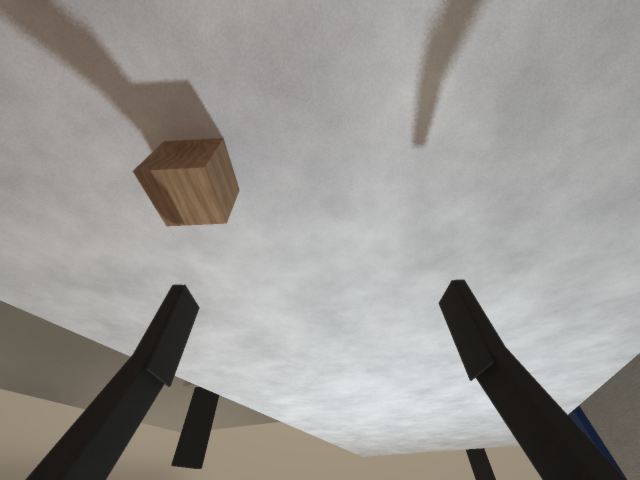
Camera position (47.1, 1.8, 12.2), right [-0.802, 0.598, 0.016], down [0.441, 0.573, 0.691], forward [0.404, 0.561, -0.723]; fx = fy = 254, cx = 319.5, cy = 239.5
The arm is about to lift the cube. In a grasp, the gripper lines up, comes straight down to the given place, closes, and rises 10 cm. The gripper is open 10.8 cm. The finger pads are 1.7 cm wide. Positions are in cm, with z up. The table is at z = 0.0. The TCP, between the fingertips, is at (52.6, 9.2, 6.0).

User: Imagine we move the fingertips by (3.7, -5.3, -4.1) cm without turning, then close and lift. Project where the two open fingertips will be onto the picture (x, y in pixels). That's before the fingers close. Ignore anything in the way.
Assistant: (82, 202) and (304, 199)

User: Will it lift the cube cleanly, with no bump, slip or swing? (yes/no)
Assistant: yes
